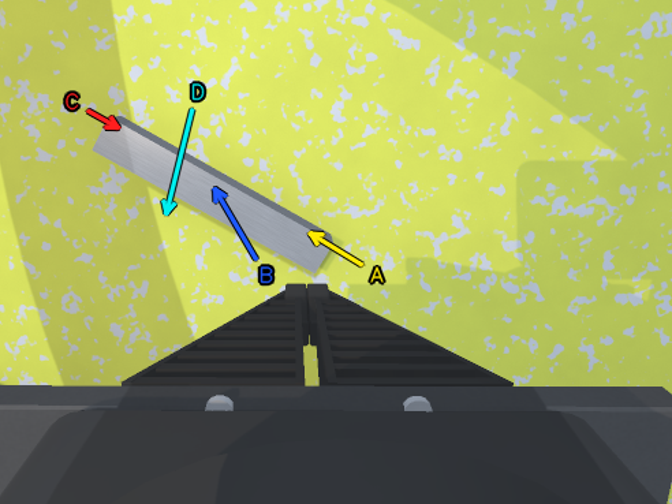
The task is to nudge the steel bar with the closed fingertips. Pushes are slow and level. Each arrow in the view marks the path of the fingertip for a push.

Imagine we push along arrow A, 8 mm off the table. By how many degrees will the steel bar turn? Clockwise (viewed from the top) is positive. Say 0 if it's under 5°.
0
